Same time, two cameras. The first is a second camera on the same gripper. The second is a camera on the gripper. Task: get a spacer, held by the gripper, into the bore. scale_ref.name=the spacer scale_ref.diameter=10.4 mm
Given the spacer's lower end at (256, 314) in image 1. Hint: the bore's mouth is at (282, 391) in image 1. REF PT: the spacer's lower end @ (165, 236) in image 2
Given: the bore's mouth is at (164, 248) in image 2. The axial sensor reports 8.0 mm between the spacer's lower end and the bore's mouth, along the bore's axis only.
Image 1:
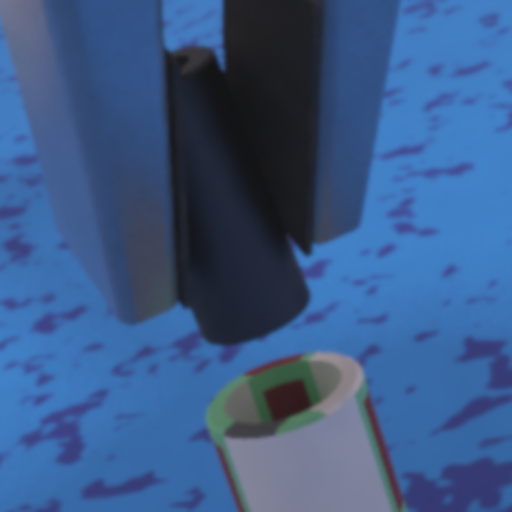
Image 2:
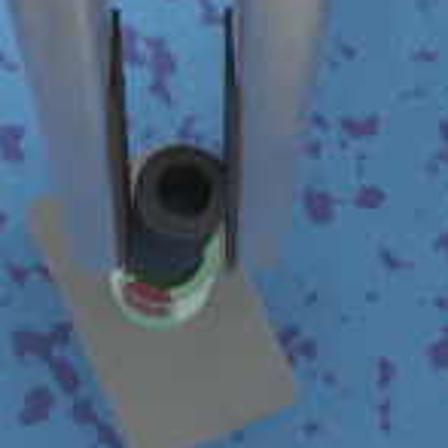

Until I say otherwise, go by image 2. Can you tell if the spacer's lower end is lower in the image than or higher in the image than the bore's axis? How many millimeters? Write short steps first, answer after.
Tip at (165, 236), bore at (164, 248)
Gap along the axis ≈ 8.0 mm
Pushed straight in, it lands at (164, 248)
Its miss has a component of 0.2 px toward the bottom of the picture
Scale that way ≈ 7.45 px/mm
Offset = 0.2 / 7.45 = 0.0 mm
Answer: 0.0 mm
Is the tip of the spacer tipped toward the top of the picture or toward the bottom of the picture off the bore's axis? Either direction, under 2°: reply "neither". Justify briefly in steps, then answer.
Tip at (165, 236)
20 mm back along its center line: (180, 199)
If it were straight, that would be at (169, 199)
The difference has a component of 0.2 px toward the top of the picture
At about 8.92 px/mm, that's 0.2 / 8.92 = 0.0 mm
Its back end leans asin(0.0 / 20) = 0° that way
Answer: neither
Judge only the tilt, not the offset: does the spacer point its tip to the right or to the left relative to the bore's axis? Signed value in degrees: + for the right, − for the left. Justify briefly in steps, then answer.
Tip at (165, 236)
20 mm back along its center line: (180, 199)
If it were straight, that would be at (169, 199)
The difference has a component of 11.1 px to the right
At about 9.1 px/mm, that's 11.1 / 9.1 = 1.2 mm
Its back end leans asin(1.2 / 20) = 3° that way, so its tip points to the left
Answer: -3
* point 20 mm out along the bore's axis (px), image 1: (215, 191)
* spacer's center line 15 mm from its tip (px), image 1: (195, 165)
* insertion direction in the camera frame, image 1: [0.30, 0.89, 0.34]
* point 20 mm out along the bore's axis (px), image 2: (167, 214)
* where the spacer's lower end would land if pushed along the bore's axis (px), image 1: (282, 391)
